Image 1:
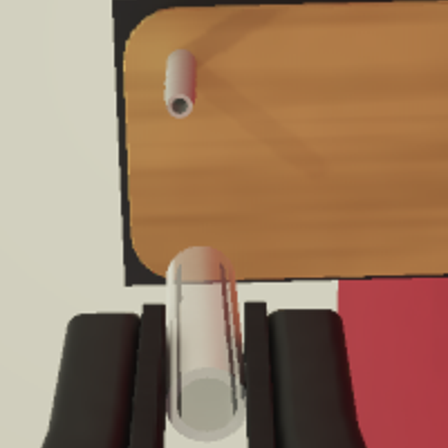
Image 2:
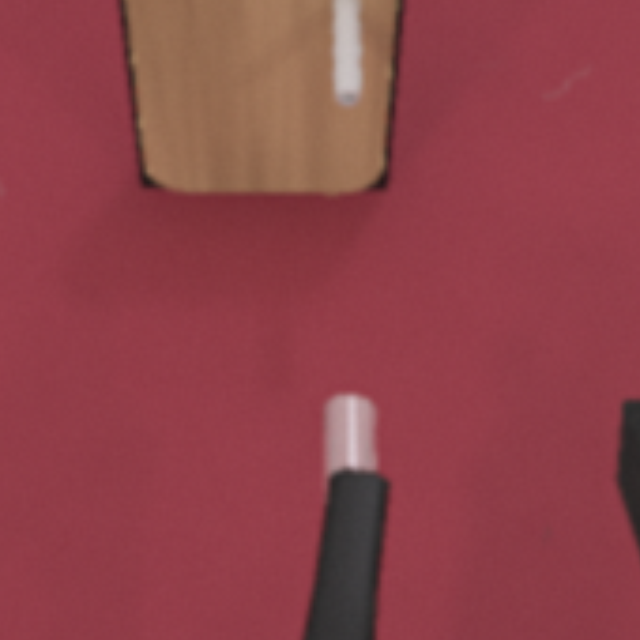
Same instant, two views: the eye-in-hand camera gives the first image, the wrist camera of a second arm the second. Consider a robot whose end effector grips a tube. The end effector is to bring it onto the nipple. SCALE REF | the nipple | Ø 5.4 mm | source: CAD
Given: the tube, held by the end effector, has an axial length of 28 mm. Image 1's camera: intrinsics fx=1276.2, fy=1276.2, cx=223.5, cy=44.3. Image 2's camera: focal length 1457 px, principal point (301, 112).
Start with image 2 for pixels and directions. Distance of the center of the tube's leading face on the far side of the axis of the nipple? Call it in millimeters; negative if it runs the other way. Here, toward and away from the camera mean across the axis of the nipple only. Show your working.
Image 2: leading end at (349, 406), nipple at (348, 98)
Image 1: leading end at (200, 276), nipple at (179, 106)
Let g be the gap along the axis, d the offset away from image 2's camera, and s the offset to the right in image 2
s ≈ -0.9 mm
In image 2 it looks 49.4 mm out along the axis: 0.76 g + 0.66 d = 49.4
In image 1 it looks 3.3 mm across the axis (right is positive): 0.99 d - 0.12 s = 3.3
Solving: g = 62.2 mm, d = 3.2 mm
Final answer: 3.2

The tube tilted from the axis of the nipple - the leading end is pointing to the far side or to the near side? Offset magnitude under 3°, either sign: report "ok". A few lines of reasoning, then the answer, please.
If it were straight, the tube would be seen about 61° from end-on
It's seen about 62° from end-on
Its rear end leans 62 - 61 = 1° to the far side, so its leading end points to the near side
Final answer: ok
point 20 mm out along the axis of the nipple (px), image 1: (177, 147)
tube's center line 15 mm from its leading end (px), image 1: (203, 338)
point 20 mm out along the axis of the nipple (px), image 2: (350, 183)
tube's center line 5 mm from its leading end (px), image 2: (349, 435)
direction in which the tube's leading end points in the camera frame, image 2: [0.00, -0.77, 0.63]
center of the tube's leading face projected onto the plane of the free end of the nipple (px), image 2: (343, 109)
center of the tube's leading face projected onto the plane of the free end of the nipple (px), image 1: (199, 109)

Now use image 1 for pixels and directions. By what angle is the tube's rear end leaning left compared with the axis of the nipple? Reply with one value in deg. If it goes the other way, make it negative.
-1

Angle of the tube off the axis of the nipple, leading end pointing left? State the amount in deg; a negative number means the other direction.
1
